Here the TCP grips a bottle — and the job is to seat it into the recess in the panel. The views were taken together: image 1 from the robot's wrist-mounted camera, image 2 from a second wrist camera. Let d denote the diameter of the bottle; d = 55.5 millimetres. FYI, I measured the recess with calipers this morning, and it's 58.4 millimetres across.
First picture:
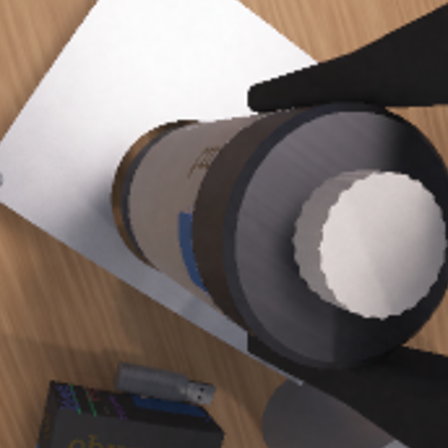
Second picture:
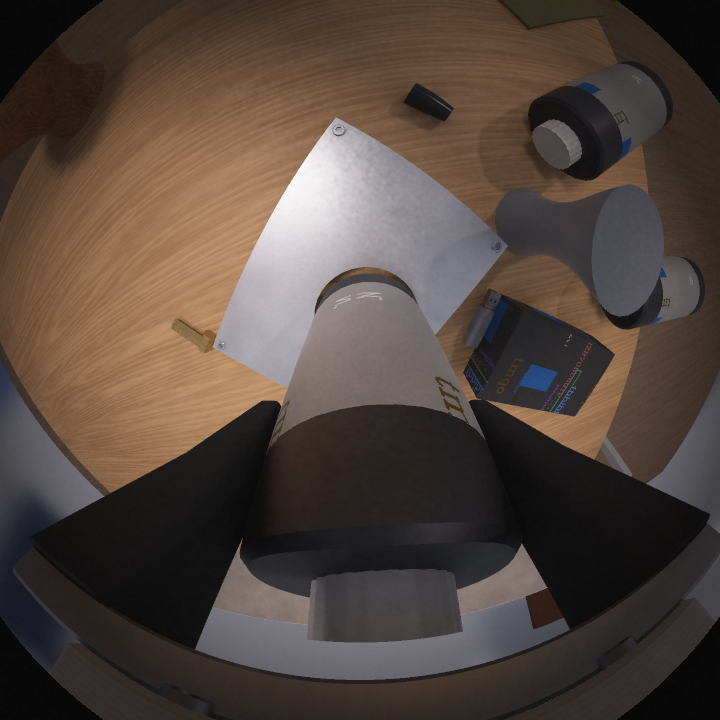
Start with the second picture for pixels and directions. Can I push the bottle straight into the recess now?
Yes. It's lined up and straight, so push it straight in.
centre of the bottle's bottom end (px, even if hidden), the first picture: [195, 201]
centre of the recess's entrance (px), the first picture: [189, 198]
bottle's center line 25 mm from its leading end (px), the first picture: [216, 206]
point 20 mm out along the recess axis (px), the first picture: [204, 202]
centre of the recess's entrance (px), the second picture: [366, 318]
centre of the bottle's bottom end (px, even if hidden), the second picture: [368, 323]
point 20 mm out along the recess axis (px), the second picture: [367, 334]
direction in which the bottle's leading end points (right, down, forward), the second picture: [0.00, -0.52, 0.85]
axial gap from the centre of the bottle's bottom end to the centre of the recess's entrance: 0.79 cm
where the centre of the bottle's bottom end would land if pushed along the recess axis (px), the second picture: [368, 318]
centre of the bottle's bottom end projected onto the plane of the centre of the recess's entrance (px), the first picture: [190, 200]
